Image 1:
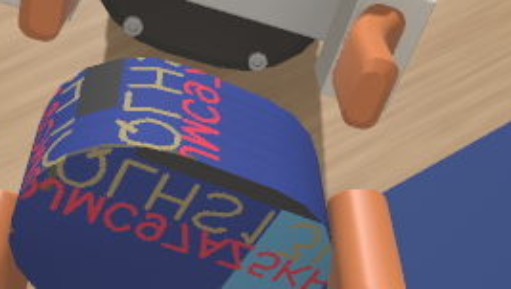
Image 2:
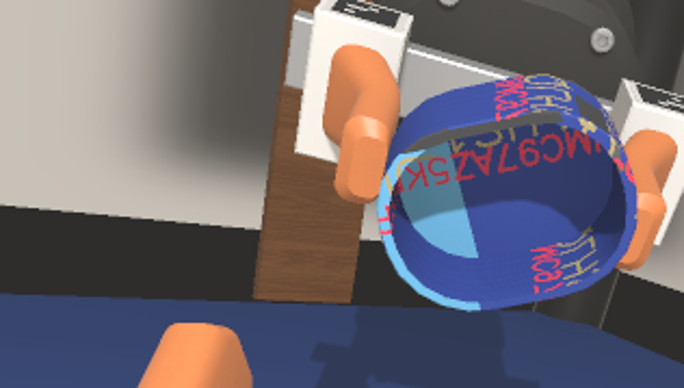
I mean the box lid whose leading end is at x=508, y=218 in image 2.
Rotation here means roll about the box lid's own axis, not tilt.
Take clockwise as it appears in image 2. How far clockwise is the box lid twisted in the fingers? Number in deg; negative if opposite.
-27.3

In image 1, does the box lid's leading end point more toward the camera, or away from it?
Away

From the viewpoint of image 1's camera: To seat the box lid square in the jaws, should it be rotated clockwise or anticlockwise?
Anticlockwise

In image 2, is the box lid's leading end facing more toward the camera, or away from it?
Toward
